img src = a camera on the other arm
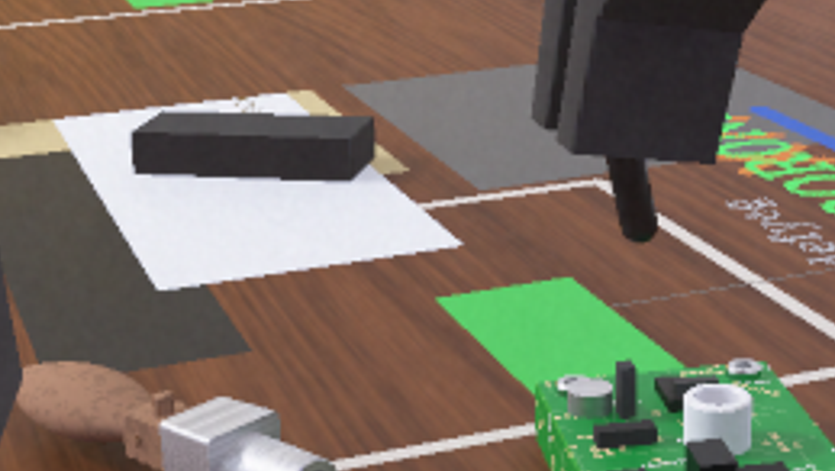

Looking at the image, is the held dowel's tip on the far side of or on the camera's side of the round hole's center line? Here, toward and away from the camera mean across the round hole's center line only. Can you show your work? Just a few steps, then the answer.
Lower end at (642, 241), round hole at (718, 395)
Gap along the axis ≈ 25.7 mm
Pushed straight in, it lands at (643, 404)
Its miss has a component of 9.3 px towards the camera
Scale that way ≈ 2.67 px/mm
Offset = 9.3 / 2.67 = 3.5 mm
Answer: Camera's side
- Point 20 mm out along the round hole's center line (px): (719, 271)
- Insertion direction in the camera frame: [0.03, 0.94, 0.33]
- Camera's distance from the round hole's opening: 27.7 cm
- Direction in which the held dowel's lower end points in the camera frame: [0.22, 0.91, 0.36]
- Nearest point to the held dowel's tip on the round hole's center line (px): (719, 234)
